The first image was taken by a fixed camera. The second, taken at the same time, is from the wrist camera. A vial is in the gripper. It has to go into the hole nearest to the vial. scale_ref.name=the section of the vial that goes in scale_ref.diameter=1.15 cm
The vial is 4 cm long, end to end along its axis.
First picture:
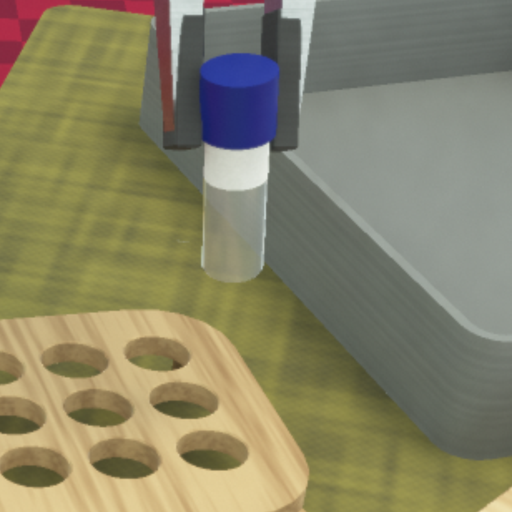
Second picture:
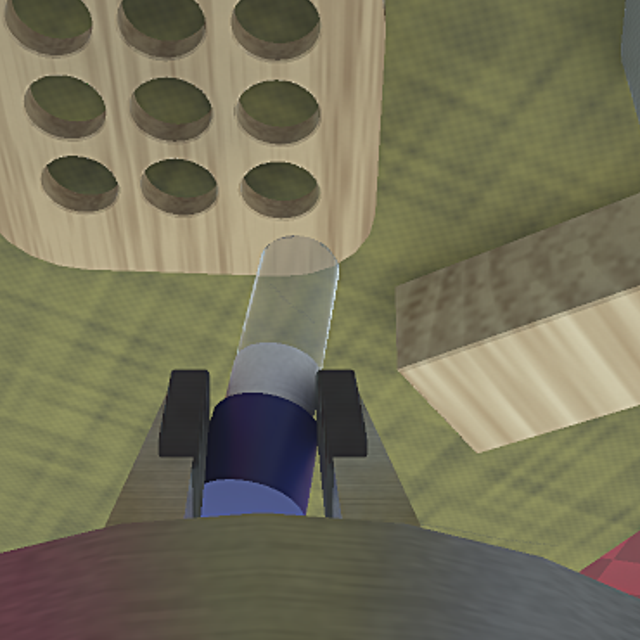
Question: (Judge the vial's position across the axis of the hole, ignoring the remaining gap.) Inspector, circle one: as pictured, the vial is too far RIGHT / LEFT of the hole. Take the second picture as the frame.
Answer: Right
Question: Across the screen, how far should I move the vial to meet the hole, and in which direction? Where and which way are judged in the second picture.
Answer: 5.3 mm to the left
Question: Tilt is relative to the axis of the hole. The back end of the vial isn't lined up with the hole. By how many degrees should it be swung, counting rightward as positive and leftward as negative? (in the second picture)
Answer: +6°
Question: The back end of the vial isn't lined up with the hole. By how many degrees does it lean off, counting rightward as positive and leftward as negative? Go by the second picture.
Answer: -6°
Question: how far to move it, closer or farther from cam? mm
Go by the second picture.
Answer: closer, 1.6 mm
